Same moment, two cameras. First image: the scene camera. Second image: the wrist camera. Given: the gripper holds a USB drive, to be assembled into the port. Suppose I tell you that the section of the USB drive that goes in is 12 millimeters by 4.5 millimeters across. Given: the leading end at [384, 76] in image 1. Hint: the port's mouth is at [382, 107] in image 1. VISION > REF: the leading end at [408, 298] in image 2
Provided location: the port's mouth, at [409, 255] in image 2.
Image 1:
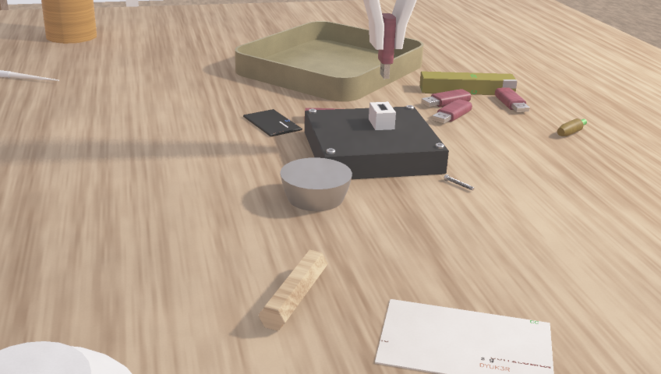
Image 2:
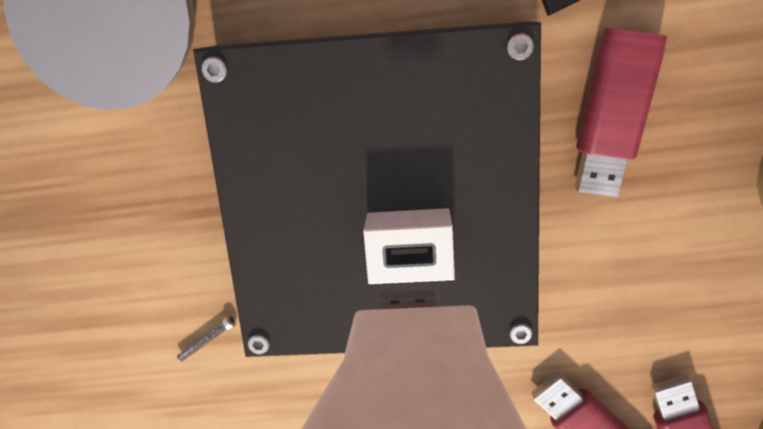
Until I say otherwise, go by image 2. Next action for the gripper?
It's lined up and straight, so slide it straight in.
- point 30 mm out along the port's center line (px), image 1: [385, 70]
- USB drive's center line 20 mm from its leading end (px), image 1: [386, 50]
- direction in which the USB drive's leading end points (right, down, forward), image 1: [-0.03, 0.89, 0.46]
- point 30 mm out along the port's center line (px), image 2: [408, 310]
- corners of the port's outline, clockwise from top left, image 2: [384, 248], [432, 245], [433, 263], [386, 265]
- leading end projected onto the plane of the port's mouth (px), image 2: [408, 255]
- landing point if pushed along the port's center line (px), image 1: [382, 107]
